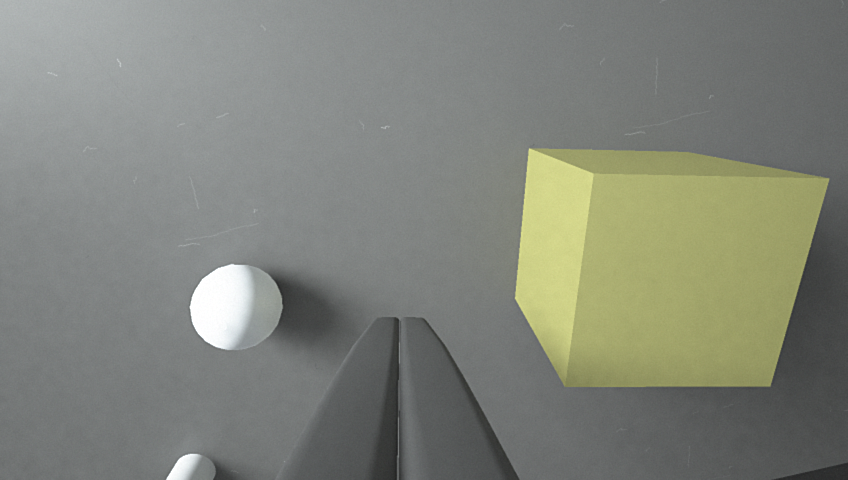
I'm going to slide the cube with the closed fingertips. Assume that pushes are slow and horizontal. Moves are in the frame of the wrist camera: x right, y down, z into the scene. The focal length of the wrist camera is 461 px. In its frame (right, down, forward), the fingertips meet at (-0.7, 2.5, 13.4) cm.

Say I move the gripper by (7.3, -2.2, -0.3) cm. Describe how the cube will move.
It slides, and turns clockwise by about 15° (seen from above).

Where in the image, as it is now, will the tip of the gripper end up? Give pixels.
(655, 249)

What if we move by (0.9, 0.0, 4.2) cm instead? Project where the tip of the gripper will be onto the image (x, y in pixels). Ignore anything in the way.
(430, 305)

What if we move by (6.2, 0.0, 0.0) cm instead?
(614, 325)

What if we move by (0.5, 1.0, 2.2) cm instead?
(416, 345)

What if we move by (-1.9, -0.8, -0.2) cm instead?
(332, 298)

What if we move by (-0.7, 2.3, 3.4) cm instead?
(386, 371)
